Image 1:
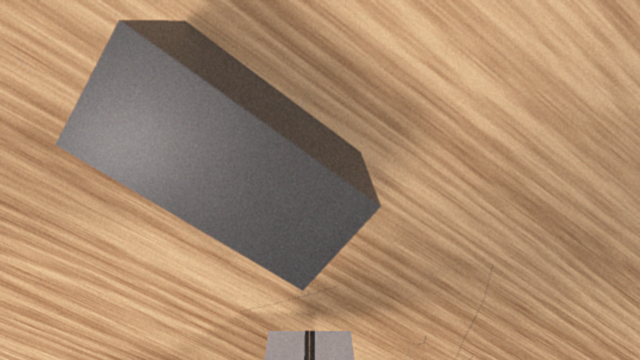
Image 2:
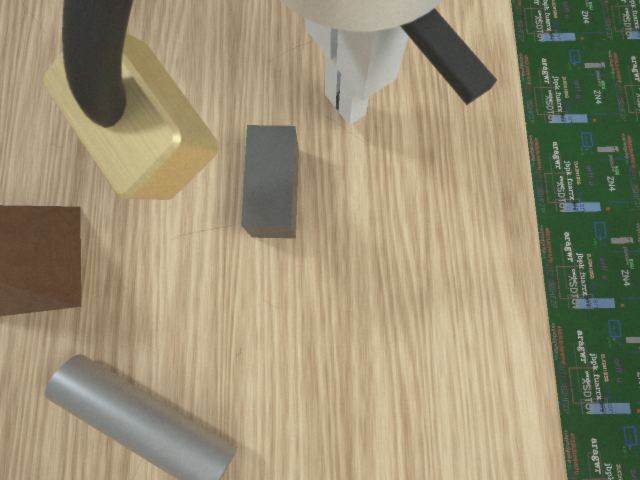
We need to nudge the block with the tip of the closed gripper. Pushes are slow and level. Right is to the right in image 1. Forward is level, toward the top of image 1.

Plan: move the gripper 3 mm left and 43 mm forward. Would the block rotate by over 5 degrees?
Yes
